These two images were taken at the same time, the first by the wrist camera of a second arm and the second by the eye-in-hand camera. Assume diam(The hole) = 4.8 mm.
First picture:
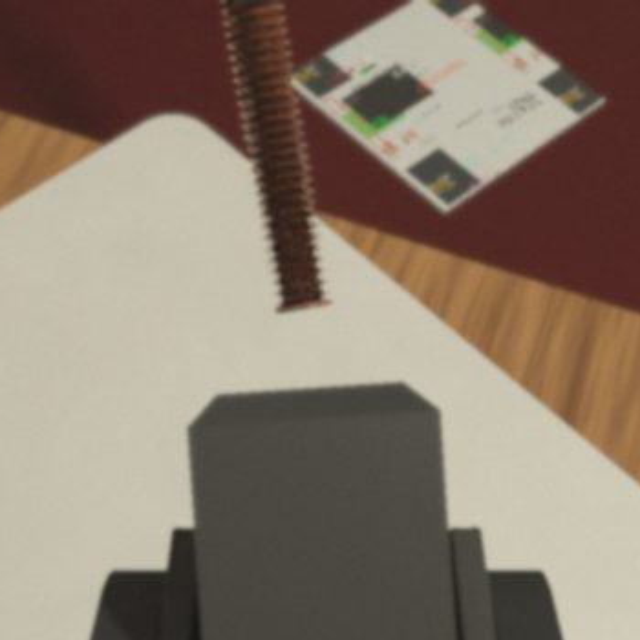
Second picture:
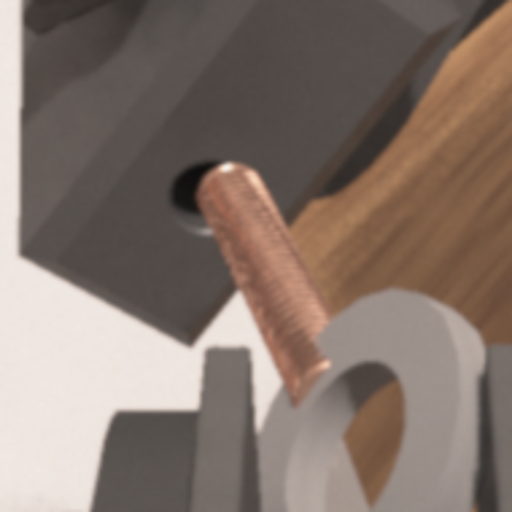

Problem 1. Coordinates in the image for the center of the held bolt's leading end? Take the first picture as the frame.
[304, 309]

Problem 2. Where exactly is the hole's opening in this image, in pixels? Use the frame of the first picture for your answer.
[288, 392]

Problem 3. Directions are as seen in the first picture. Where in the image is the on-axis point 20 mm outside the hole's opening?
[267, 97]

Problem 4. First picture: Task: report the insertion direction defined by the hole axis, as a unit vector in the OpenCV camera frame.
[0.07, 1.00, 0.03]

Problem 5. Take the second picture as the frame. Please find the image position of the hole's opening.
[209, 197]

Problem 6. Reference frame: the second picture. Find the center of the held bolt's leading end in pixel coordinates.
[229, 192]

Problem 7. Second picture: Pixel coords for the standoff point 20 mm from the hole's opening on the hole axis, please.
[242, 376]

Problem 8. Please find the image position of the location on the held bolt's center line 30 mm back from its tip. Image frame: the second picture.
[382, 494]

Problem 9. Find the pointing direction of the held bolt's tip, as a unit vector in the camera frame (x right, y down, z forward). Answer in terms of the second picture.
[-0.32, -0.46, 0.83]

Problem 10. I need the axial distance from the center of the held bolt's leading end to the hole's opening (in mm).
5.3 mm

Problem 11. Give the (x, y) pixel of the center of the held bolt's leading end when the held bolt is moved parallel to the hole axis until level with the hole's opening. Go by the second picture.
[221, 151]

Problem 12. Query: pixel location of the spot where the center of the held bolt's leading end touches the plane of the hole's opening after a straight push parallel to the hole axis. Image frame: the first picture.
[309, 390]

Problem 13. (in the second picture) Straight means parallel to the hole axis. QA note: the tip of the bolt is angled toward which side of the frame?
Left

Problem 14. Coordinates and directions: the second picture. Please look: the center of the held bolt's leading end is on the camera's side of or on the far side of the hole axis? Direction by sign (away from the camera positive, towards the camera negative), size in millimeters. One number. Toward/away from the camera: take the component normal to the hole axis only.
-3.1

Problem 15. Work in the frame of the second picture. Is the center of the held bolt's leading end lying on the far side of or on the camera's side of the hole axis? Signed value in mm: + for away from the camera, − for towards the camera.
-3.1

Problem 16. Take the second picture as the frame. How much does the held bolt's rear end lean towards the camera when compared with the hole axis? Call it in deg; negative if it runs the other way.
-1

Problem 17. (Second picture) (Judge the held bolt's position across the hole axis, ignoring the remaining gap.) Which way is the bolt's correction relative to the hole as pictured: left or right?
Left
